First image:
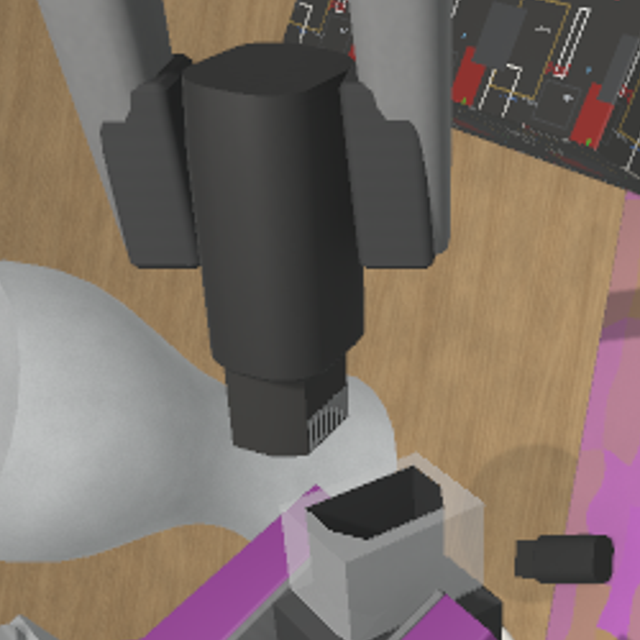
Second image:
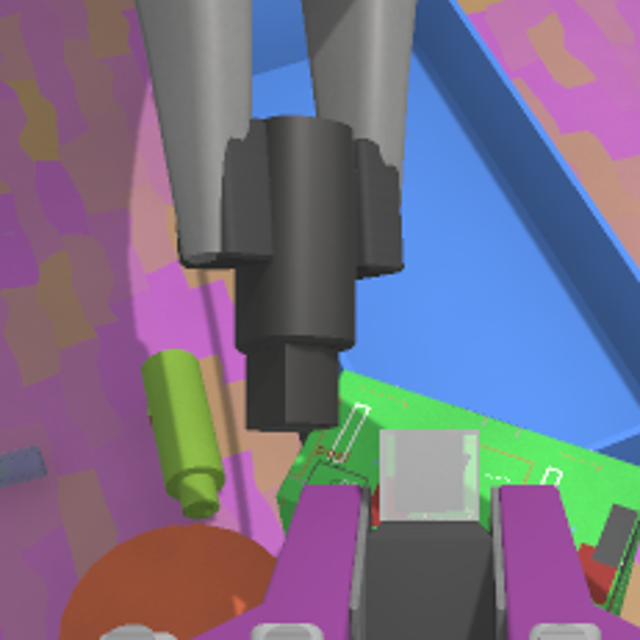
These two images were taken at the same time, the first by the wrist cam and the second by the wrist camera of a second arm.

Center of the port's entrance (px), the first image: (383, 504)
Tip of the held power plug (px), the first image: (296, 428)
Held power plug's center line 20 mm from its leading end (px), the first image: (283, 238)
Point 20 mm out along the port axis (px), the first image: (372, 309)
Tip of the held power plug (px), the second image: (294, 429)
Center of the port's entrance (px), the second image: (430, 431)
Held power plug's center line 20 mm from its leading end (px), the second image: (294, 259)
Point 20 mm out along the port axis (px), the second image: (430, 261)
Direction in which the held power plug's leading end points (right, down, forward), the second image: [0.00, 1.00, 0.01]
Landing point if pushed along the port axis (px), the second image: (294, 431)
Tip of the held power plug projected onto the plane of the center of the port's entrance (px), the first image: (297, 431)
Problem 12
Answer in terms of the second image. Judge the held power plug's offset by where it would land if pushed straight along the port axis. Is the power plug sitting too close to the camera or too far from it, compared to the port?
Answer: Too far
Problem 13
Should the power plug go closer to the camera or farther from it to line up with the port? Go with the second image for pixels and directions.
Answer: Closer
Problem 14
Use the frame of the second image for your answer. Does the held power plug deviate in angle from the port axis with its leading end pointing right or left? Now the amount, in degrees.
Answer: 0°
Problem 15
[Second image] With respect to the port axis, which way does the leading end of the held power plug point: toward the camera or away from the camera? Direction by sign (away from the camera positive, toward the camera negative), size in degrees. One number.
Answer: -2
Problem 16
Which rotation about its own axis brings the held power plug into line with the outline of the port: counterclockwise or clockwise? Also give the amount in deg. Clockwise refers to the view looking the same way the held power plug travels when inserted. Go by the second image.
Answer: Clockwise, 30°
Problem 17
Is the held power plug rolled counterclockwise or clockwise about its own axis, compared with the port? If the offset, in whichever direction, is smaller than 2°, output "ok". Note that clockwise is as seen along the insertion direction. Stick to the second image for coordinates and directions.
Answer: Counterclockwise
